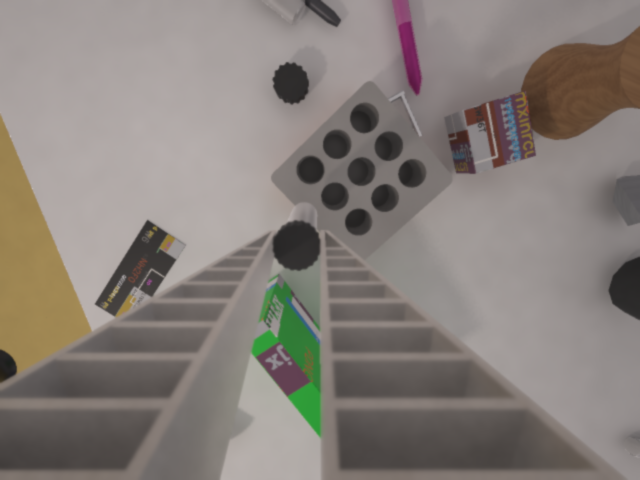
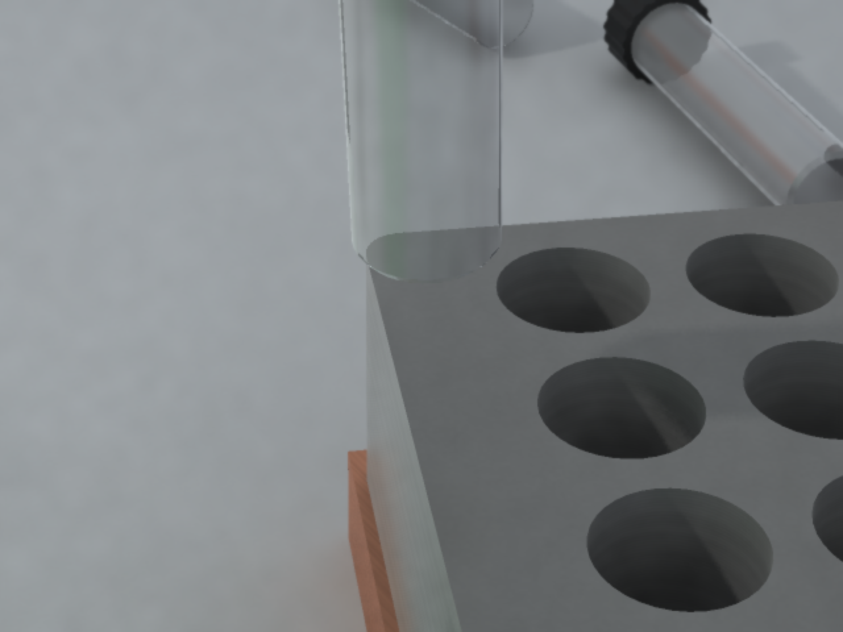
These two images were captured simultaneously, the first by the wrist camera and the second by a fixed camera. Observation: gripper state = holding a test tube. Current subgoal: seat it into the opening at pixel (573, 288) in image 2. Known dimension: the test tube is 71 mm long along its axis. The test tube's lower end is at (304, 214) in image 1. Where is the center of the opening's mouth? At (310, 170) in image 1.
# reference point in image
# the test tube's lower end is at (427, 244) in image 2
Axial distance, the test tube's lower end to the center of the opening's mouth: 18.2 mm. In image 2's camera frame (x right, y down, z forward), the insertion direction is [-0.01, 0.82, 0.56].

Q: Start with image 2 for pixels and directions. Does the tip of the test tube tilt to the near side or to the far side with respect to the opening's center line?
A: Far side
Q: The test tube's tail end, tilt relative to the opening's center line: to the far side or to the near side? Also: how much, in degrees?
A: Near side, 2°
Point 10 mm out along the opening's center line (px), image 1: (310, 170)
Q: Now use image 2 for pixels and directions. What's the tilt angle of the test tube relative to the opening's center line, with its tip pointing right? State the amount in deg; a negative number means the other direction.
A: 2
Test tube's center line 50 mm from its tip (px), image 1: (299, 235)
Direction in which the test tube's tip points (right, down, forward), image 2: [0.02, 0.80, 0.60]
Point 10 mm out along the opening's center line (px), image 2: (578, 215)
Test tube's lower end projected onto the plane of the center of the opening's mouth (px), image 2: (424, 387)
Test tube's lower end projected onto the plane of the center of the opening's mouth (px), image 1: (305, 211)
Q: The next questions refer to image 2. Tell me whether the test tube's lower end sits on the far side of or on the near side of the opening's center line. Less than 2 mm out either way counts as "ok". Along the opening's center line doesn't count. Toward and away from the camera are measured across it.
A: Near side
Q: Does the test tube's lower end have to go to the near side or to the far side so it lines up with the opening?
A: Far side
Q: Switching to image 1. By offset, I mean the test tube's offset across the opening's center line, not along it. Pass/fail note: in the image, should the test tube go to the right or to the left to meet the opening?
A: To the right
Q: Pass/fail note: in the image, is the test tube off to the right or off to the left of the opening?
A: Off to the left
